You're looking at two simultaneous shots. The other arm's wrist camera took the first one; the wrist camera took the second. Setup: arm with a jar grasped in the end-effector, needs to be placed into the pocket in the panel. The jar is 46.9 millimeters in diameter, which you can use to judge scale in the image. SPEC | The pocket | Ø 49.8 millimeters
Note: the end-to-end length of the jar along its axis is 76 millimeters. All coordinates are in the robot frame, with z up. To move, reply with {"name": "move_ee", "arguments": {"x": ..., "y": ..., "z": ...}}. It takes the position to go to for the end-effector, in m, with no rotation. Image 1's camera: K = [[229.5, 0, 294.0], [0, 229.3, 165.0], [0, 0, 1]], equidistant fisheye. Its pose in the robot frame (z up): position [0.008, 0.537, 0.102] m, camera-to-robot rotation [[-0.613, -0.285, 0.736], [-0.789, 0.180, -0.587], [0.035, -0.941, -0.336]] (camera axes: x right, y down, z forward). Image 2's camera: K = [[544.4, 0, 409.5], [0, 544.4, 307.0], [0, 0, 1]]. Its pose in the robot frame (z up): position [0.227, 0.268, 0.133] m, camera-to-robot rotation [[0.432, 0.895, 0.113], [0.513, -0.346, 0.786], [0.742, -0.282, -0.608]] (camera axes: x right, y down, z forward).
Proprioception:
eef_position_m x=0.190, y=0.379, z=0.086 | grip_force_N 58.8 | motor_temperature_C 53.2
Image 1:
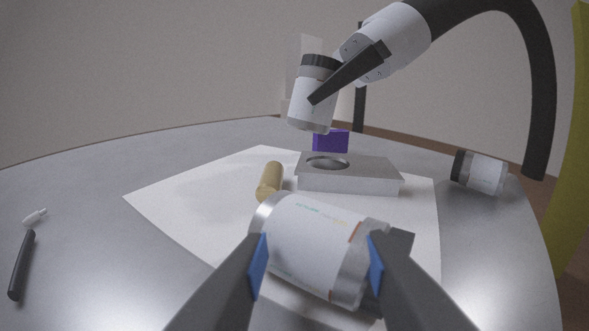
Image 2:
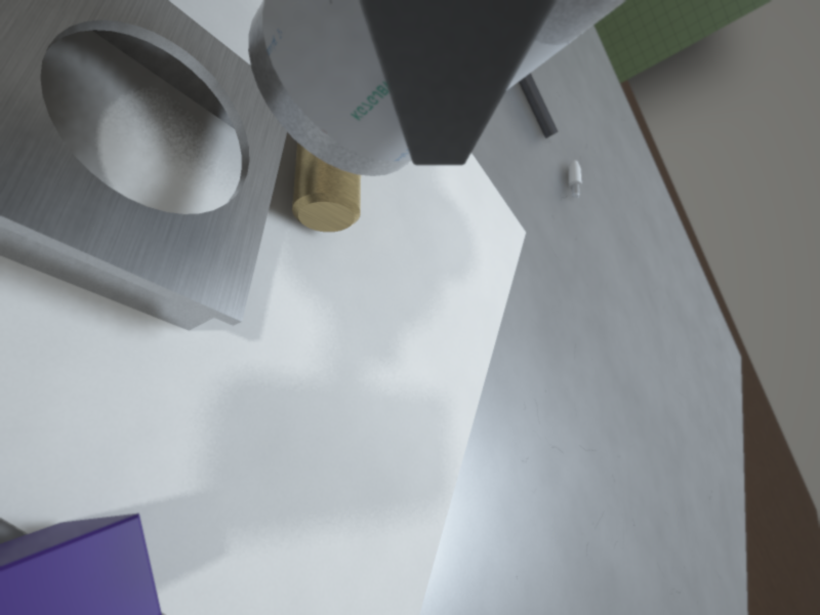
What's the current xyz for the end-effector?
x=0.190, y=0.379, z=0.086
